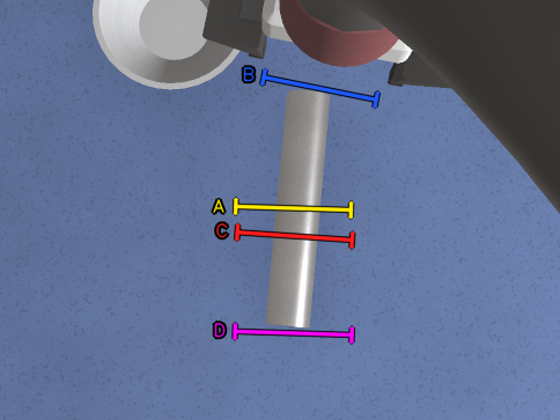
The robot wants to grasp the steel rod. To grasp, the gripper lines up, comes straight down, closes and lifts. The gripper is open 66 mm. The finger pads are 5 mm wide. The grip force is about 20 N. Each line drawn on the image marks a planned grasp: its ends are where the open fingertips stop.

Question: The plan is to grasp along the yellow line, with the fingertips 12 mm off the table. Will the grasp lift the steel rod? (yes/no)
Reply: yes
